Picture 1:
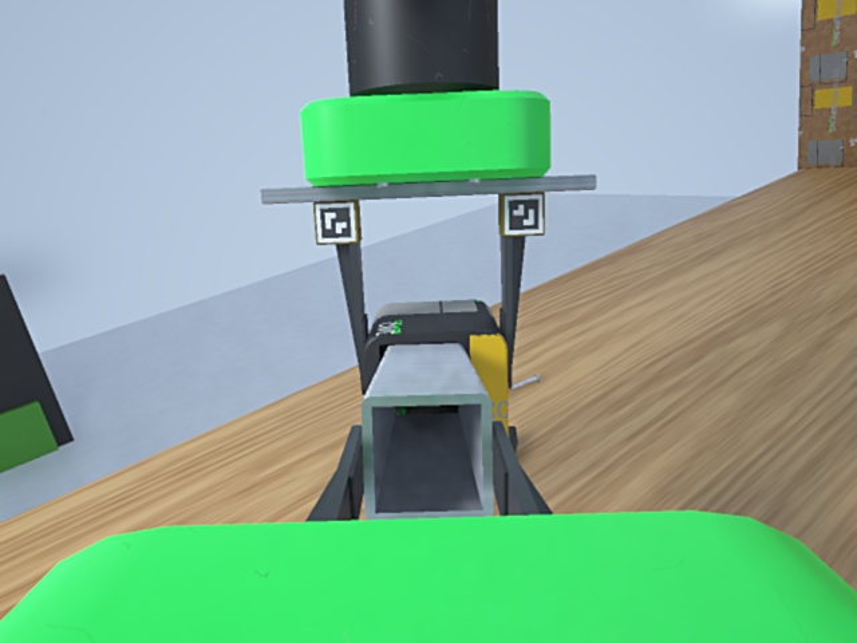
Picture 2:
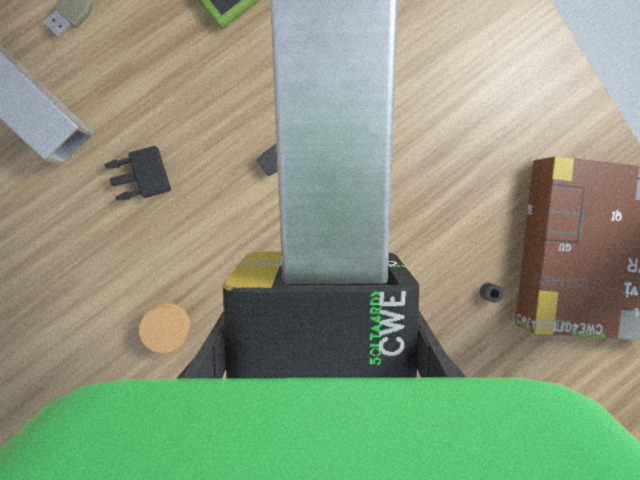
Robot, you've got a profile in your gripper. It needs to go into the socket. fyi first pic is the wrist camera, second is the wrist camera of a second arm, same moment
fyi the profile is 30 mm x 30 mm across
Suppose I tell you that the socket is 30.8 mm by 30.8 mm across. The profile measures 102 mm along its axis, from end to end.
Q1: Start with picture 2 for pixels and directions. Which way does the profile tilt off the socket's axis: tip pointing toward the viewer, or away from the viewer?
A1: away

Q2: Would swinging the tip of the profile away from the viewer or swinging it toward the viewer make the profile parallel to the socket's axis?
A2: toward

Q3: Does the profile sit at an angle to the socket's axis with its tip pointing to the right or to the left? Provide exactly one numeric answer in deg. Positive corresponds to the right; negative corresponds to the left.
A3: 0

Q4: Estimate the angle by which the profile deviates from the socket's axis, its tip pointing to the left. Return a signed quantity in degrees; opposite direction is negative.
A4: 0

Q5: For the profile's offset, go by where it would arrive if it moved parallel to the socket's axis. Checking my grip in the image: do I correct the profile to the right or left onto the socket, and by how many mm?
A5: Right, 2 mm

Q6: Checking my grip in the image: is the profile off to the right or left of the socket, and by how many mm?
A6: Left, 2 mm
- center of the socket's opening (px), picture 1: (419, 380)
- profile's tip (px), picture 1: (426, 382)
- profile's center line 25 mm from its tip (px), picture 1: (426, 394)
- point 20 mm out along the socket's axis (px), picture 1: (419, 398)
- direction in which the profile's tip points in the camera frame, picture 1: [-0.01, -0.08, 1.00]
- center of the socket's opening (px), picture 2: (342, 272)
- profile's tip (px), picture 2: (334, 263)
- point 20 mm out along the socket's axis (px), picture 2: (342, 208)
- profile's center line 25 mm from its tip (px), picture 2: (334, 184)
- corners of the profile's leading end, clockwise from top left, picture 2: (289, 247), (377, 246), (388, 283), (281, 284)
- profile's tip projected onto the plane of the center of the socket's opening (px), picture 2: (334, 272)
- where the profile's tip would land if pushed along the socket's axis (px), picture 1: (426, 380)

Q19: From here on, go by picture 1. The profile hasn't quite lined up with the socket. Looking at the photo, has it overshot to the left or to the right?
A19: It has overshot to the right.

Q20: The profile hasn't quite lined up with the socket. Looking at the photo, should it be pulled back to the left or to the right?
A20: It should be pulled back to the left.
